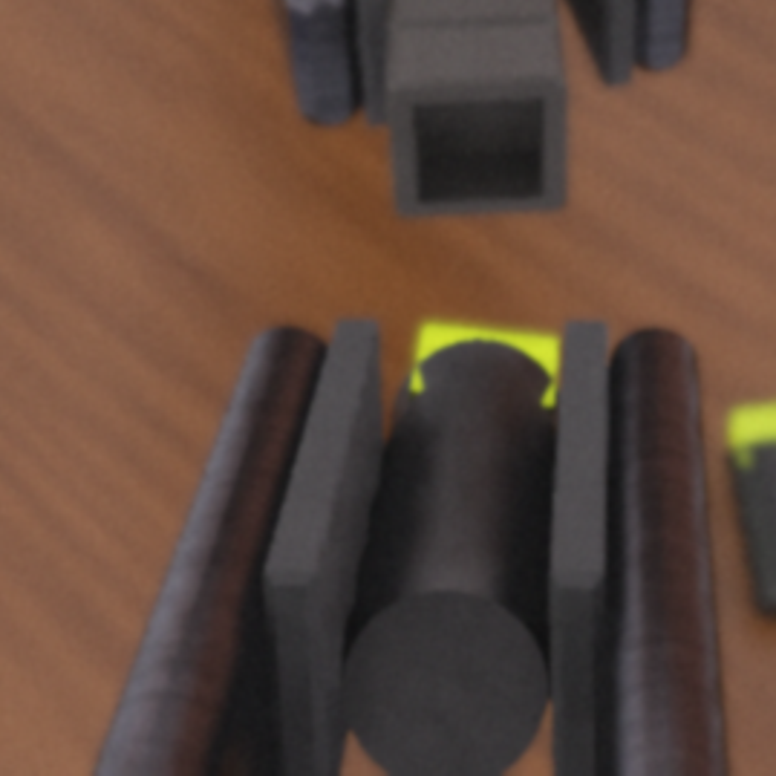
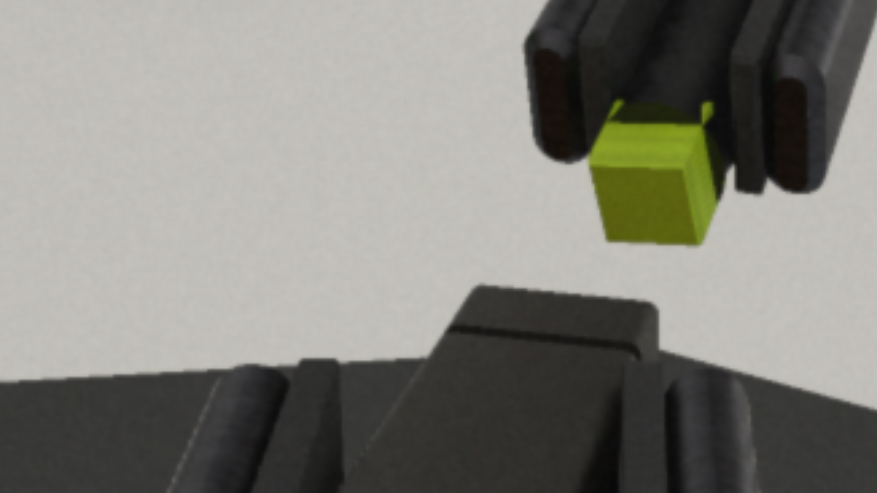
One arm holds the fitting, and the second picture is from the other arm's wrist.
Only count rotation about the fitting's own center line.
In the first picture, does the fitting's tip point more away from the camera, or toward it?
Away
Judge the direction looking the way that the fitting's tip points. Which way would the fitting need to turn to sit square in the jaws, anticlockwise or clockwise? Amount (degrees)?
7° anticlockwise
